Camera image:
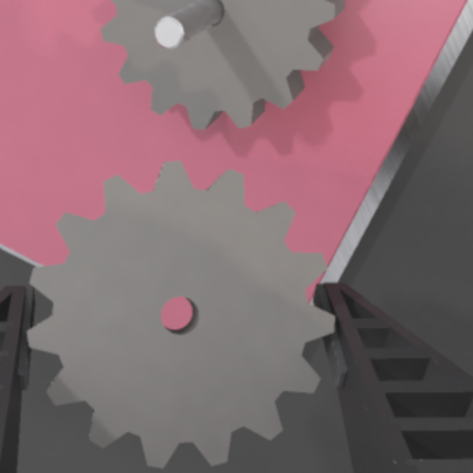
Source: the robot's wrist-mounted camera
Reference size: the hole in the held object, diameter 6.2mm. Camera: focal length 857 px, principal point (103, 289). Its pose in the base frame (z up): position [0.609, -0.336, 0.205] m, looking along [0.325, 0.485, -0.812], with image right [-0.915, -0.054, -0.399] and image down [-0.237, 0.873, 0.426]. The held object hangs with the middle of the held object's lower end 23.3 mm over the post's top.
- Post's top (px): (167, 33)
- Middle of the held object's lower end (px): (174, 311)
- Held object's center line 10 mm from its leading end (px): (179, 315)
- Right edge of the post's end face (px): (180, 34)
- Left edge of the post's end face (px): (155, 32)
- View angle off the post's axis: 22 degrees
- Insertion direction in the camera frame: [0.40, -0.43, 0.81]
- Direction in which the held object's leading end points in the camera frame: [0.01, -0.03, 1.00]
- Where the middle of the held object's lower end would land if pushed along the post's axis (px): (213, 259)
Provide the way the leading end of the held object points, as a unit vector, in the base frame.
[0.32, 0.46, -0.83]
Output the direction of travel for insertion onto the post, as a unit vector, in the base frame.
[0.00, 0.00, -1.00]
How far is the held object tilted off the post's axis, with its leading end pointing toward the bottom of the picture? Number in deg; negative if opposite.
26
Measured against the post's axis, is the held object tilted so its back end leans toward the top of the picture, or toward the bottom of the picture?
Up
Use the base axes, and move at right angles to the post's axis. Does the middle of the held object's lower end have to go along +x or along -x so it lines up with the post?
+x
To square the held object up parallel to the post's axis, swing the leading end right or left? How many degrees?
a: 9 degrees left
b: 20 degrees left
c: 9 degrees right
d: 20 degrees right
d
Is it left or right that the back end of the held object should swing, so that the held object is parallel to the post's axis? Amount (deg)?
20 degrees left
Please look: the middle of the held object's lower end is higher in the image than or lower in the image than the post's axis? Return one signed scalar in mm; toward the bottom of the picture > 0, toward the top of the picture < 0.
42.5
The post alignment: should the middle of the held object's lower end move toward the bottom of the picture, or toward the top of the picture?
Up
